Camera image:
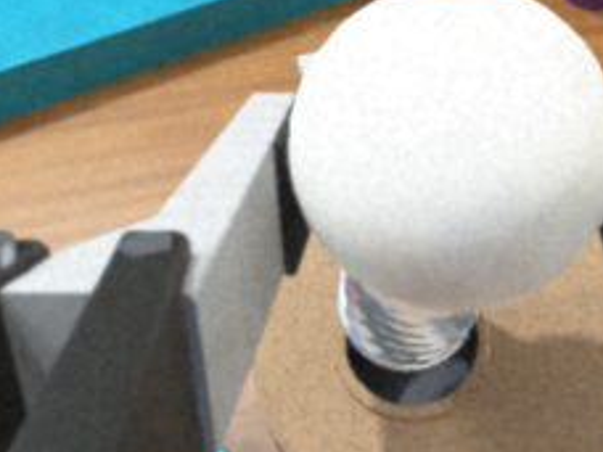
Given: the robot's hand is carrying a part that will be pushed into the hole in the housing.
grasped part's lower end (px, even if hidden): (406, 307)
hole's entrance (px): (412, 337)
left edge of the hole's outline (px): (344, 336)
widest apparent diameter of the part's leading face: 123 px
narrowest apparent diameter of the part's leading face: 115 px
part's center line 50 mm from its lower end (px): (449, 162)
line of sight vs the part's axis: 25°
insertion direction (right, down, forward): [-0.06, 0.62, 0.78]
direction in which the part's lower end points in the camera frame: [-0.17, 0.62, 0.77]
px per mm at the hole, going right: 5.0
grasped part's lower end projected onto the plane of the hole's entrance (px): (405, 331)
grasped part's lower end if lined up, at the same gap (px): (413, 313)

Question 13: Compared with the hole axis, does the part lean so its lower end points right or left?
left

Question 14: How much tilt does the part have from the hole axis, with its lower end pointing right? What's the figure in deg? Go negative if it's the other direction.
-7

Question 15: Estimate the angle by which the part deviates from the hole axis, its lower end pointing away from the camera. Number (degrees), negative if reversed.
0

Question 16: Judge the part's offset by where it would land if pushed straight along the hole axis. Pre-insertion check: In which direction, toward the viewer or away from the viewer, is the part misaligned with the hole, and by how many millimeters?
Away from the viewer, 1.3 mm
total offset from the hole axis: 1.9 mm
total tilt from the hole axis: 7°
